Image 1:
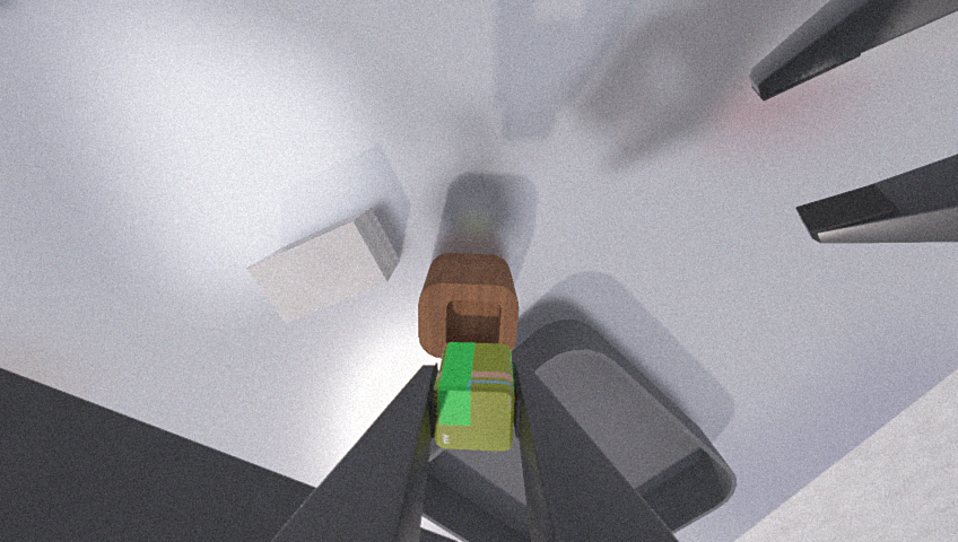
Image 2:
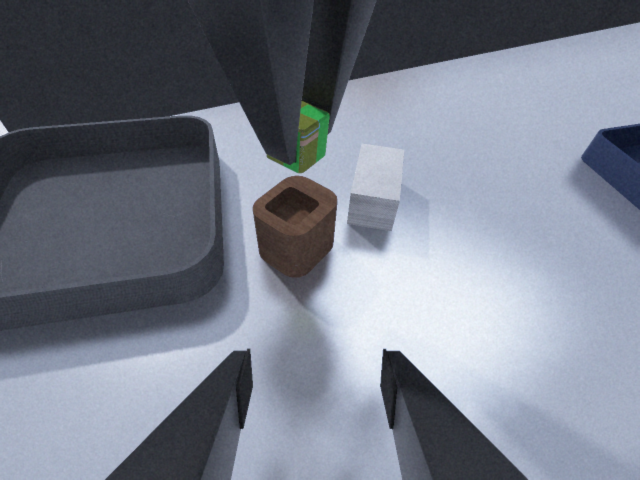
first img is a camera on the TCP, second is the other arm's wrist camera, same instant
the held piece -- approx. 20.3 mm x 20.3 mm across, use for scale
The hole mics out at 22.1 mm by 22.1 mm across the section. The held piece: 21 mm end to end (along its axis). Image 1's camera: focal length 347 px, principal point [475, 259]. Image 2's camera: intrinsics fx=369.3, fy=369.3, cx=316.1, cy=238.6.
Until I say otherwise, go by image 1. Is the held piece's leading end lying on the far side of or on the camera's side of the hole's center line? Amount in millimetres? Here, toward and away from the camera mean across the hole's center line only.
4.5 mm to the camera's side

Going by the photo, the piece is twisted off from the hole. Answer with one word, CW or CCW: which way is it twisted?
CCW

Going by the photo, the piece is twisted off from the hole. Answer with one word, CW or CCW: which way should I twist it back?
CW

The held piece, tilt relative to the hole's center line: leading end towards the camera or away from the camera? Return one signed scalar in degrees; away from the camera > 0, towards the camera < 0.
1

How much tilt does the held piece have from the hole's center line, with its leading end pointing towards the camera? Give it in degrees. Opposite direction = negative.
-1

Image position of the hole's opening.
[473, 325]

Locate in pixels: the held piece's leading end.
[477, 369]

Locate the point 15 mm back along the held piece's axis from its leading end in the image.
[474, 405]

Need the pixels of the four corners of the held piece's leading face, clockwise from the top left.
[446, 342], [508, 344], [506, 395], [448, 393]

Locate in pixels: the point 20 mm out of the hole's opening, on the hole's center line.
[472, 355]

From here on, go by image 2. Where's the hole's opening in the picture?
[292, 205]

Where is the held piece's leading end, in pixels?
[296, 156]

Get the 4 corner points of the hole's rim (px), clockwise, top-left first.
[262, 207], [289, 185], [321, 203], [294, 227]

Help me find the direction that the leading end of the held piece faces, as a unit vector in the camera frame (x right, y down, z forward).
[-0.07, 0.68, 0.73]

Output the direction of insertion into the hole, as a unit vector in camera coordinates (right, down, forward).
[-0.02, 0.65, 0.76]

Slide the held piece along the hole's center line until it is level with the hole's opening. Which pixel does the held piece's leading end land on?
[297, 210]

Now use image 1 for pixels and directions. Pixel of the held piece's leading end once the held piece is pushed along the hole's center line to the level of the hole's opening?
[476, 315]
